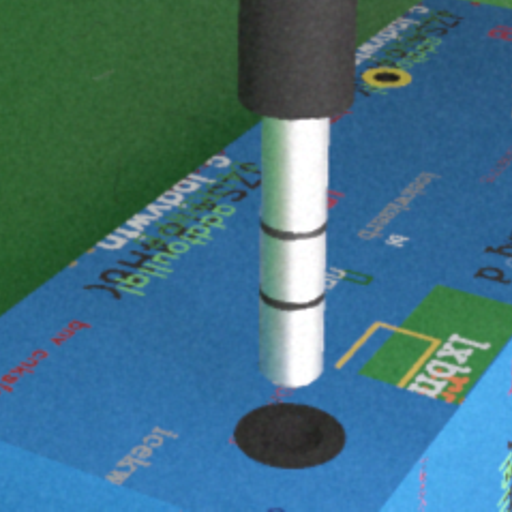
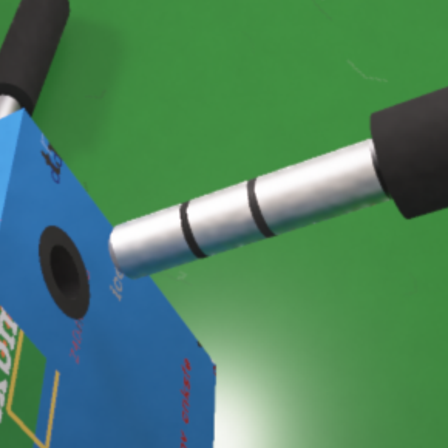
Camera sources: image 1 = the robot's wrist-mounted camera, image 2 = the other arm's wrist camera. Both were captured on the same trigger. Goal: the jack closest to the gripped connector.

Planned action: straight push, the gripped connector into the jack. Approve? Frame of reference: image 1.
Yes. It's lined up and straight, so push it straight in.
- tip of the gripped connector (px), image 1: [290, 375]
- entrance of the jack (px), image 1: [289, 435]
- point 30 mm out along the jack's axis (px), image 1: [295, 163]
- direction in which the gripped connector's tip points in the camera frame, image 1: [0.00, 0.96, 0.29]
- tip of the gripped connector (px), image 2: [118, 254]
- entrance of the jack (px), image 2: [64, 272]
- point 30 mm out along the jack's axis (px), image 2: [321, 188]
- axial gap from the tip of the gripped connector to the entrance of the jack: 6.9 mm
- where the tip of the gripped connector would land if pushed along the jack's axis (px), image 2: [65, 272]
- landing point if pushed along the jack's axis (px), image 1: [289, 435]
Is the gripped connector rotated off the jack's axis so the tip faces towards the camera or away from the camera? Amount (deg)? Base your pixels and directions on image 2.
0°
